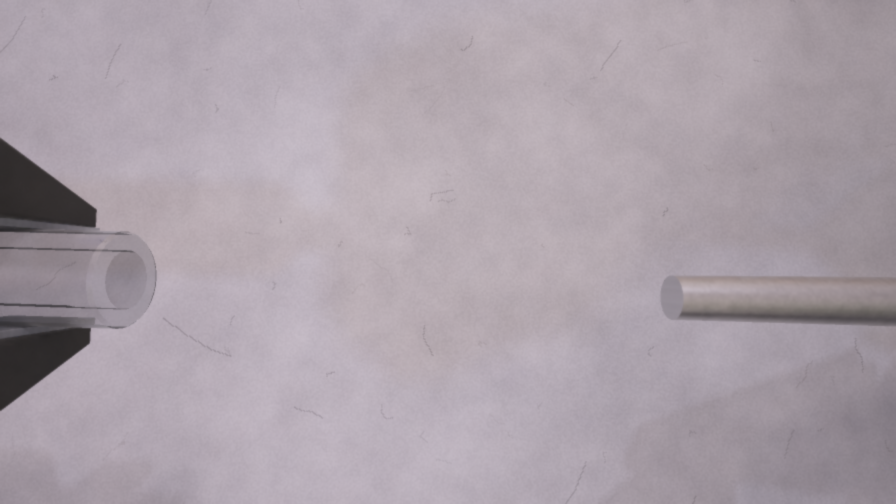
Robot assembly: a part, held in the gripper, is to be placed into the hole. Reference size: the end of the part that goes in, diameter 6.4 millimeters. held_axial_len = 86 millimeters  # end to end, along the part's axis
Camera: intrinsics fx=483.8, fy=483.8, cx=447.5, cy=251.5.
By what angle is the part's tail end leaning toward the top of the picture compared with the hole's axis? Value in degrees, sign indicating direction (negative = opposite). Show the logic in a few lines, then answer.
Tip at (671, 297)
20 mm back along its center line: (835, 300)
If it were straight, that would be at (850, 302)
The difference has a component of 1.8 px toward the top of the picture
At about 8.65 px/mm, that's 1.8 / 8.65 = 0.2 mm
Its tail end leans asin(0.2 / 20) = 1° that way, so its tip points toward the bottom of the picture
=> 1
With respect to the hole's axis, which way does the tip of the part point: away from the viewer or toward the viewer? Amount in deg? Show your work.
If it were straight, the part would be seen about 112° from end-on
It's seen about 118° from end-on
Its tail end leans 118 - 112 = 6° away from the viewer, so its tip points toward the viewer
=> 6° toward
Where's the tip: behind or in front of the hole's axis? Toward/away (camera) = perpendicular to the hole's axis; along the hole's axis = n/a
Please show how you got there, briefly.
Tip at (671, 297), hole at (127, 279)
Gap along the axis ≈ 66.4 mm
Pushed straight in, it lands at (115, 281)
Its miss has a component of 12.0 px toward the viewer
Scale that way ≈ 5.76 px/mm
Offset = 12.0 / 5.76 = 2.1 mm
=> In front
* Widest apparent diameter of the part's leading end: 44 px
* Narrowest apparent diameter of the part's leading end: 23 px
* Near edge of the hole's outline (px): (105, 279)
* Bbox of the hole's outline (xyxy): [105, 250, 146, 309]
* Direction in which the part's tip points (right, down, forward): [-1.00, -0.02, -0.06]
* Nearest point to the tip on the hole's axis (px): (664, 295)
